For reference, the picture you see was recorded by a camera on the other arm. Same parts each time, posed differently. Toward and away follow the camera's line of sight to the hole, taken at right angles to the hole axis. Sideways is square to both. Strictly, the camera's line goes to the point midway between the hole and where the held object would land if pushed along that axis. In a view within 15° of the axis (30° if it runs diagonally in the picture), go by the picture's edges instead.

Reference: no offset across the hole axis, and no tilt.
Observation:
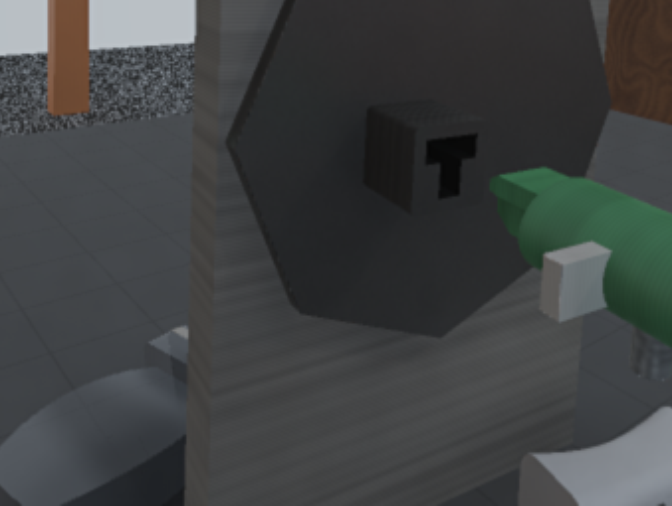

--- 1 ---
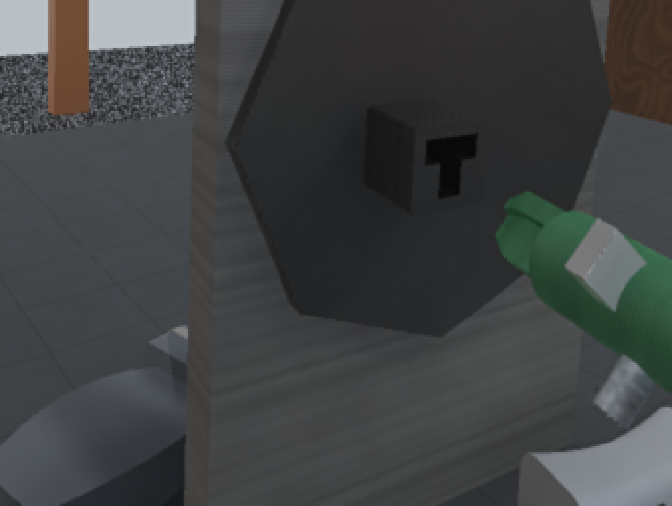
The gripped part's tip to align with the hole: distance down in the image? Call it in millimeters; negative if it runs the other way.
-3

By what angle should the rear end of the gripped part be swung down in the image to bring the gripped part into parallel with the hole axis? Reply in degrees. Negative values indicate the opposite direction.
-3

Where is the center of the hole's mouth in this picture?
(450, 167)

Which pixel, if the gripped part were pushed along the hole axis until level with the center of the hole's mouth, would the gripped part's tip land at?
(447, 189)

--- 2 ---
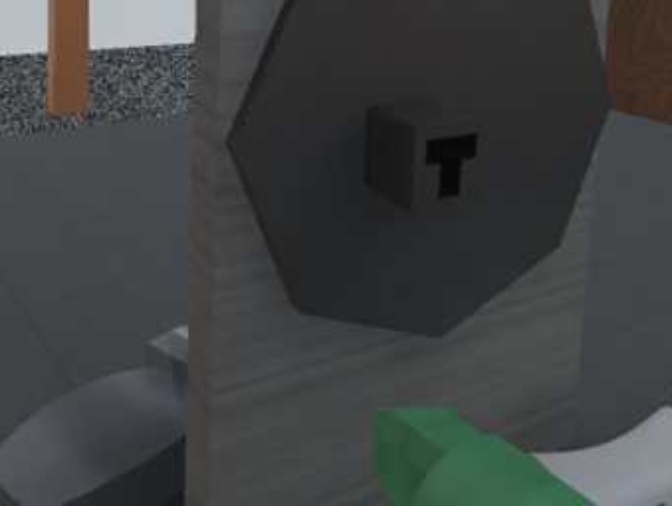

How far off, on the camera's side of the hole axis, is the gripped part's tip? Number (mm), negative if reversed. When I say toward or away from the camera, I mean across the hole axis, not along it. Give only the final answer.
8

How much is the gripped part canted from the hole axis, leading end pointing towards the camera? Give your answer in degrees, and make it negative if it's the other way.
7

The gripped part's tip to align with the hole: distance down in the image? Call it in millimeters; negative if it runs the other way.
-30

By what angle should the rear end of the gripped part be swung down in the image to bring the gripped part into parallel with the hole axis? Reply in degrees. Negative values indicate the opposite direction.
6

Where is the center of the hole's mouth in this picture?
(450, 167)

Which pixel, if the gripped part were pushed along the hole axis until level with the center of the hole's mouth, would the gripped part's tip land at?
(287, 322)

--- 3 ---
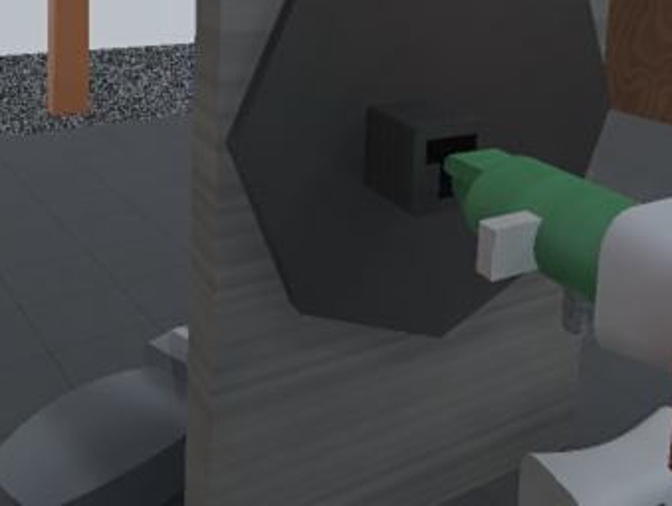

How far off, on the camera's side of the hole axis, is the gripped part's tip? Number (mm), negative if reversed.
0

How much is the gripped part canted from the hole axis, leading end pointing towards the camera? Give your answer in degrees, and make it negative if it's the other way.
0

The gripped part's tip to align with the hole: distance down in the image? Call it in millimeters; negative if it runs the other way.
0

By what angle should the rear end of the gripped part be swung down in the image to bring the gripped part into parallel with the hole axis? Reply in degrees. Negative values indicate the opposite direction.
0

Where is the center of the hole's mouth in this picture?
(450, 167)

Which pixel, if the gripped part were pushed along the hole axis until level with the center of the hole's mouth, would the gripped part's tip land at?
(450, 169)

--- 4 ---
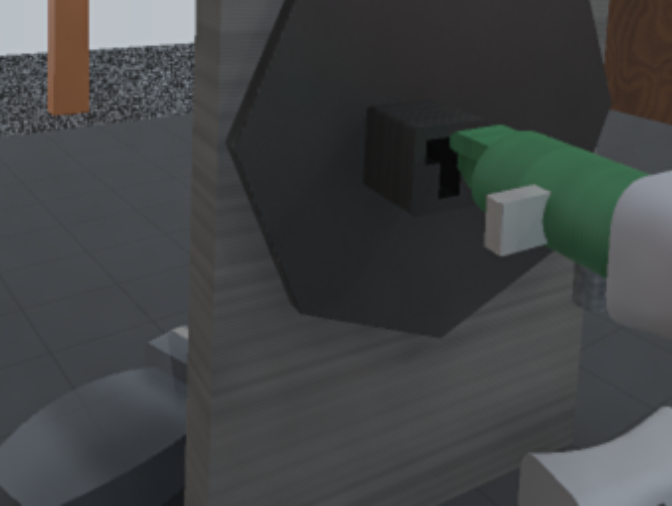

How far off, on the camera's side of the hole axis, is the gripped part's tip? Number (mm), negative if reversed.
2

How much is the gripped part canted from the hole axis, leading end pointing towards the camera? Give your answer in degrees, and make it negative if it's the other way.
0

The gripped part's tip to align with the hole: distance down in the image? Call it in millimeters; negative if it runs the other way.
3

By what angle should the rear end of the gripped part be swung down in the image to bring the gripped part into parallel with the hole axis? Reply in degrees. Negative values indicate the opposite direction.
0

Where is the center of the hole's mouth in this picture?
(450, 167)

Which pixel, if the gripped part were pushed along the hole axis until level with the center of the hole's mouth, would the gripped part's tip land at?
(450, 144)

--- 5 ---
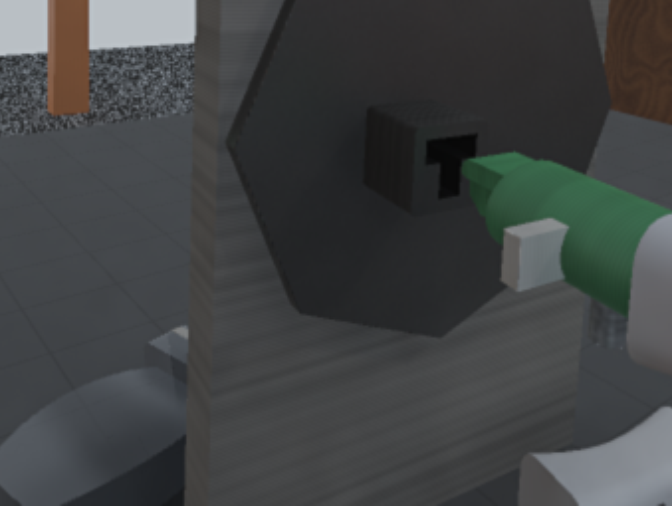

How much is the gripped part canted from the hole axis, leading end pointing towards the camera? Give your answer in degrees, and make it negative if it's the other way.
0

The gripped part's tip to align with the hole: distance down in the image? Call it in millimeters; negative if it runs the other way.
0

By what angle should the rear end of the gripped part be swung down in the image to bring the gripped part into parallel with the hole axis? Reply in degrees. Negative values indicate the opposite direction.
0

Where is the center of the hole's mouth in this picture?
(450, 167)

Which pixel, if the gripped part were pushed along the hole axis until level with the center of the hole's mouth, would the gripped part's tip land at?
(451, 165)

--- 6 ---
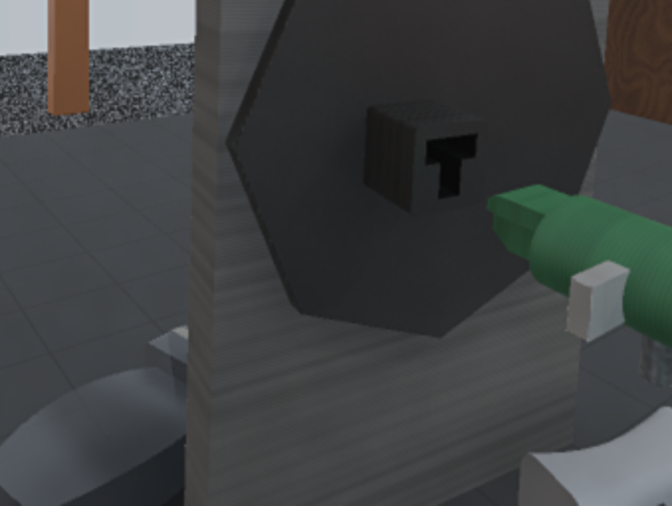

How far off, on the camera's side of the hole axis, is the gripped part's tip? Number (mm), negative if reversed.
-3

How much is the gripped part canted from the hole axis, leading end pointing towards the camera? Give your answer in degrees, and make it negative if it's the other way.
8

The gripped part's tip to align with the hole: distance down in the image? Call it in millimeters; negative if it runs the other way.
-2

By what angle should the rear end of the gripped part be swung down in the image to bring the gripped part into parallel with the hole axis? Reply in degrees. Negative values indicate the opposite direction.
4

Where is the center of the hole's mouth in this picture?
(450, 167)

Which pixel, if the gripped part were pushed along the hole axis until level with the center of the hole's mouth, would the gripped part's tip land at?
(455, 188)

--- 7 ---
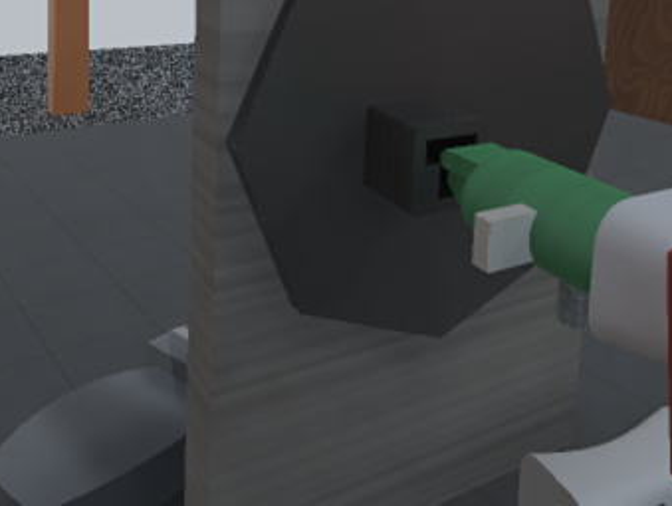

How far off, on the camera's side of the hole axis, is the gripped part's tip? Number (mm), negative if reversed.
0

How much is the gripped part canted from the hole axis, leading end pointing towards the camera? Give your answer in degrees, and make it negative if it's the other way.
0

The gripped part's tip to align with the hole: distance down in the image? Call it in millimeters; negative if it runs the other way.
0

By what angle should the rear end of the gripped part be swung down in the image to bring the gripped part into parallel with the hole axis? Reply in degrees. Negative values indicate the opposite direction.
0

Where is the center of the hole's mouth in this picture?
(450, 167)

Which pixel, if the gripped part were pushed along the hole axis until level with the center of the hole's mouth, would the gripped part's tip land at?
(450, 165)
